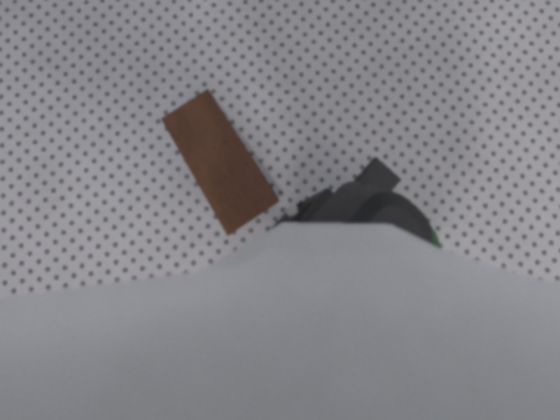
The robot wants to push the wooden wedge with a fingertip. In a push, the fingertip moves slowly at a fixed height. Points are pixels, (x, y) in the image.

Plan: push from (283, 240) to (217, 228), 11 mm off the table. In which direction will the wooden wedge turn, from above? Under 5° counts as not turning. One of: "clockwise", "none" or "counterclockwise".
clockwise
